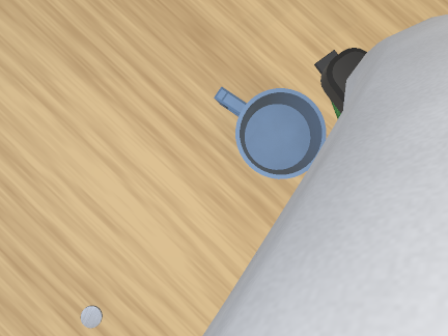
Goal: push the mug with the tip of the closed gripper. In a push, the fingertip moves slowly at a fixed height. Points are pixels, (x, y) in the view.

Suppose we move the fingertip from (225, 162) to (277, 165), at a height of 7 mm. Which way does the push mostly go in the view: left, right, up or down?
right

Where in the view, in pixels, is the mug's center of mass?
(273, 131)

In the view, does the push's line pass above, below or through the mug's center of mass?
Below it

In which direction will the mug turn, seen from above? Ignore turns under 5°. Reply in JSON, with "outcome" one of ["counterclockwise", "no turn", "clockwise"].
{"outcome": "counterclockwise"}
